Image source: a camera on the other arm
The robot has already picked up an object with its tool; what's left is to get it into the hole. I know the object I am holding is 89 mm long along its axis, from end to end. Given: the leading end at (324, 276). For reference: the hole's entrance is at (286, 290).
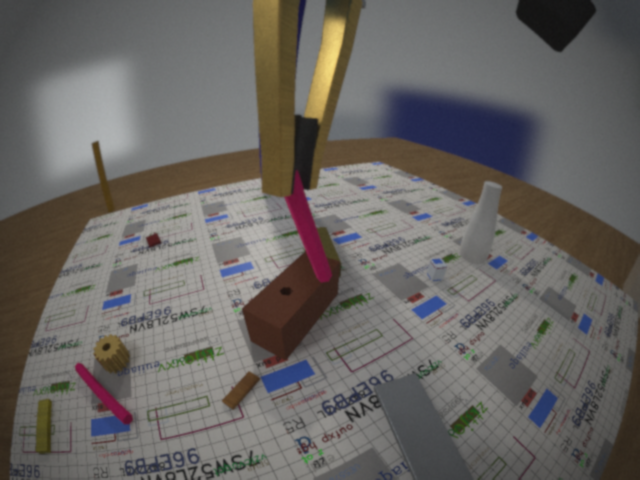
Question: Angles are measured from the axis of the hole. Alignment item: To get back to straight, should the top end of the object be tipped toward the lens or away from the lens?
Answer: The top end should be tipped 15° away from the lens.
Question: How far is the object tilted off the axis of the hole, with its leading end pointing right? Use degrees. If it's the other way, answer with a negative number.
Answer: 14
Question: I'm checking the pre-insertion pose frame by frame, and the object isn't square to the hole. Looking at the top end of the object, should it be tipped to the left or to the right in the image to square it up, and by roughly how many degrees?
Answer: To the right, about 14°
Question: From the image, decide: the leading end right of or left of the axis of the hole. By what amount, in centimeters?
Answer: 3.00 cm right
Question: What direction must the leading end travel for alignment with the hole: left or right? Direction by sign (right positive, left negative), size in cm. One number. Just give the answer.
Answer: -3.00
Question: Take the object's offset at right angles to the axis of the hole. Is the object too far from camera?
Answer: No
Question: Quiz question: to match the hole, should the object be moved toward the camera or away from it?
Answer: Away from it
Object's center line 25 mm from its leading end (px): (316, 254)
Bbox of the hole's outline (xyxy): [279, 287, 292, 295]
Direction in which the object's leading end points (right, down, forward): [0.22, 0.66, 0.71]
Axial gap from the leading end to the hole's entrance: 2.94 cm
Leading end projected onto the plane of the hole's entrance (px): (323, 305)
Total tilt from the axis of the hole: 21°
